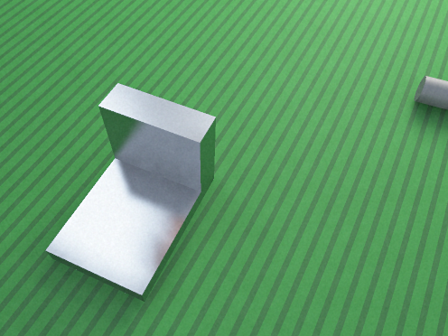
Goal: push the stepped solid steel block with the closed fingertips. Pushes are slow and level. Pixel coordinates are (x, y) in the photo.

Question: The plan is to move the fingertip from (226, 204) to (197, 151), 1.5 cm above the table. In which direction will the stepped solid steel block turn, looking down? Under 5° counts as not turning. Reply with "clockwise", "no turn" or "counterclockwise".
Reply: counterclockwise
